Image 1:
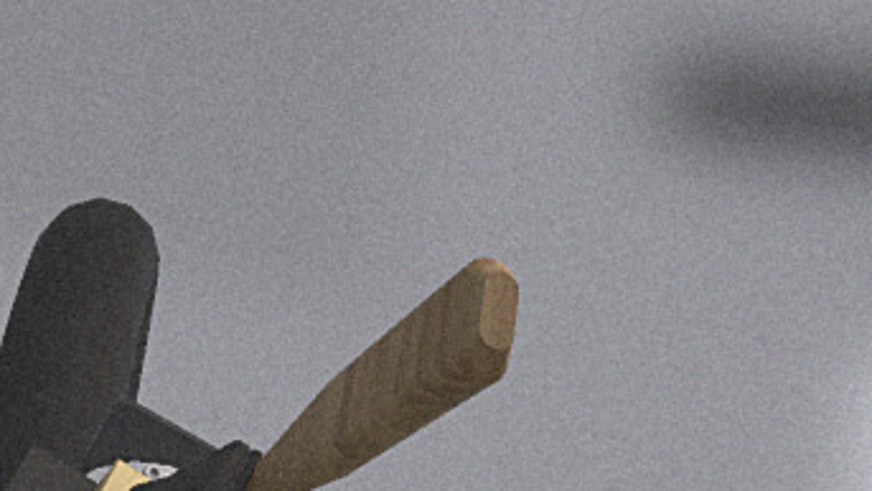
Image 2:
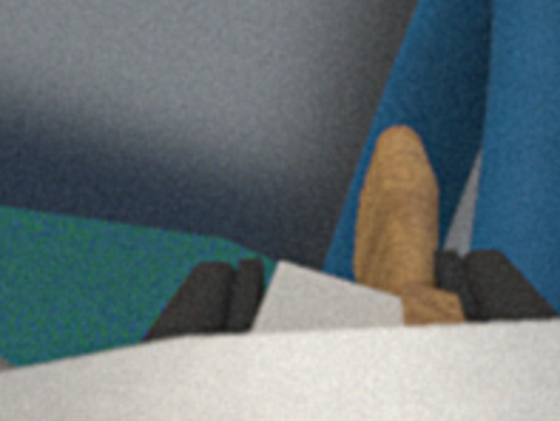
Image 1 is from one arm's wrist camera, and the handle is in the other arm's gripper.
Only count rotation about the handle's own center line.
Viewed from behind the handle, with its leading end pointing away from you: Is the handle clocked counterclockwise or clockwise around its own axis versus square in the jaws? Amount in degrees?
20 degrees clockwise
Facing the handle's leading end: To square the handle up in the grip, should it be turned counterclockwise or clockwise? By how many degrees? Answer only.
20 degrees clockwise
